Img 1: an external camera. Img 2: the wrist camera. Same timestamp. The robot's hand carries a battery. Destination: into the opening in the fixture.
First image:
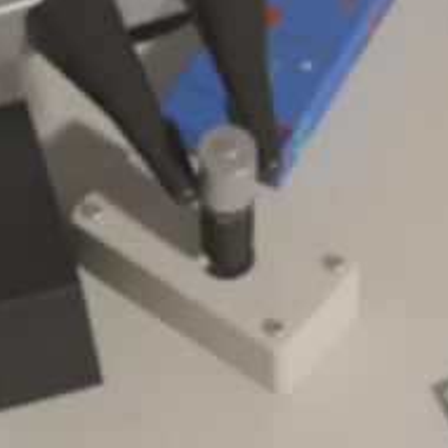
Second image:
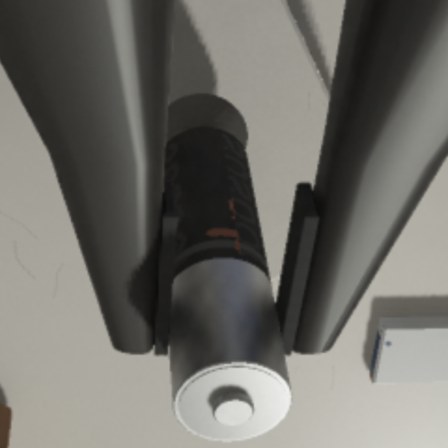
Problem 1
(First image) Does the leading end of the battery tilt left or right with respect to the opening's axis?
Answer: Left
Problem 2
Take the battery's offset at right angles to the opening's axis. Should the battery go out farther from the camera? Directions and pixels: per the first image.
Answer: Yes
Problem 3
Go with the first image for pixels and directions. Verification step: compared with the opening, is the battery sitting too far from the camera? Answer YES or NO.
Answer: NO
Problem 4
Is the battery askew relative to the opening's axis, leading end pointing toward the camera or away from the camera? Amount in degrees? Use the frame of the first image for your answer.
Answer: 7 degrees away
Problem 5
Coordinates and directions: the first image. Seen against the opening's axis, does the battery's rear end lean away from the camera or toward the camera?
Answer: Toward
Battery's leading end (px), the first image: (227, 244)
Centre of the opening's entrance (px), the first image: (227, 256)
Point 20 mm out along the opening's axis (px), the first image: (223, 213)
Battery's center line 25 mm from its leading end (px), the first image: (227, 199)
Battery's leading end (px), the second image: (201, 165)
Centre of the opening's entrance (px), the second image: (198, 140)
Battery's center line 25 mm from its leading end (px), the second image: (215, 270)
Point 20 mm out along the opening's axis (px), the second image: (209, 200)
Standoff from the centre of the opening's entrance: 7.1 mm
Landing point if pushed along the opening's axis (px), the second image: (198, 145)
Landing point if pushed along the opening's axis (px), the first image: (228, 259)
